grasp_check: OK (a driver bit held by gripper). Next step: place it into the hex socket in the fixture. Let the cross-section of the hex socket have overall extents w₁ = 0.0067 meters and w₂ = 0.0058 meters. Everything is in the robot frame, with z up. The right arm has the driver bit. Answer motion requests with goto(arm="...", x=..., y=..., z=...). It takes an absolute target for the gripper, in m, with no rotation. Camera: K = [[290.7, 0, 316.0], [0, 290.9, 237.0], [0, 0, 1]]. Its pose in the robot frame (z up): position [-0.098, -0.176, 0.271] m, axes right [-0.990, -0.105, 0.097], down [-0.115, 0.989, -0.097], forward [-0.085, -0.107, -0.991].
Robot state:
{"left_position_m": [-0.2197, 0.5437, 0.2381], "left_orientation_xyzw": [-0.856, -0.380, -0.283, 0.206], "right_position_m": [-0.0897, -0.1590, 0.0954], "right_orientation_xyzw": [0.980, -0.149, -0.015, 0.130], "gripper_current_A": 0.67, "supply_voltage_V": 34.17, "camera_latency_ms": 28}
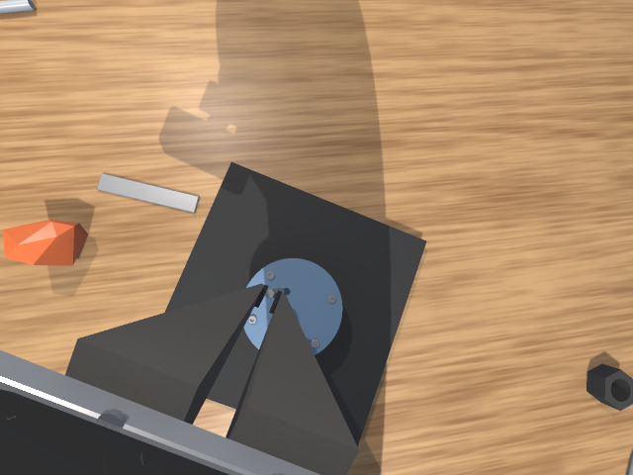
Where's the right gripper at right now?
[-0.0897, -0.1590, 0.0954]

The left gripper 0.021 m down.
goto(arm="left", x=-0.2197, y=0.5437, z=0.2171)

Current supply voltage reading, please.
34.17 V

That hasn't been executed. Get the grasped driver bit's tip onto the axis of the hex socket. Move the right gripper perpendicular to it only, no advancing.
goto(arm="right", x=-0.0937, y=-0.1574, z=0.0954)
